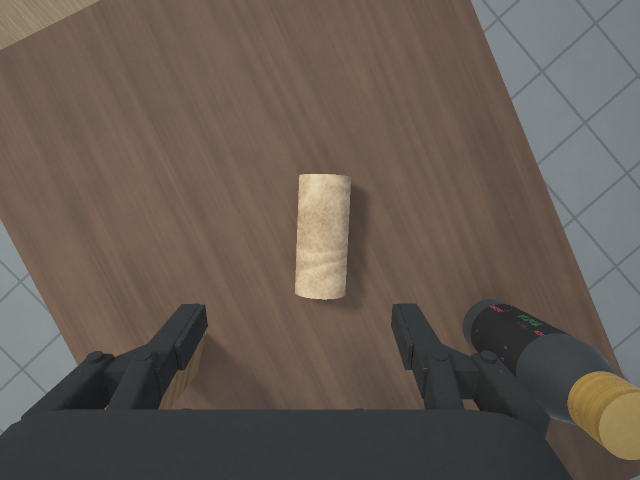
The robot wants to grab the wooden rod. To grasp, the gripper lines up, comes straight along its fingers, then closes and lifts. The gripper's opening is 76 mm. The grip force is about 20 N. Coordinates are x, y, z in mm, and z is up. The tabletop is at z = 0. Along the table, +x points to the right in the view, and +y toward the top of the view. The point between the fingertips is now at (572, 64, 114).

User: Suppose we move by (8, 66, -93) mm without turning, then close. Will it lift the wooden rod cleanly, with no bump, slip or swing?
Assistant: Yes

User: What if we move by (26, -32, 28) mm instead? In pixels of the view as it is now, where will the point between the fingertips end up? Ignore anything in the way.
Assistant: (371, 432)

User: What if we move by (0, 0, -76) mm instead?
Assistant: (307, 279)

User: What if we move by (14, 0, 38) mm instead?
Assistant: (335, 351)

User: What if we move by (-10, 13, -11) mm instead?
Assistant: (277, 278)
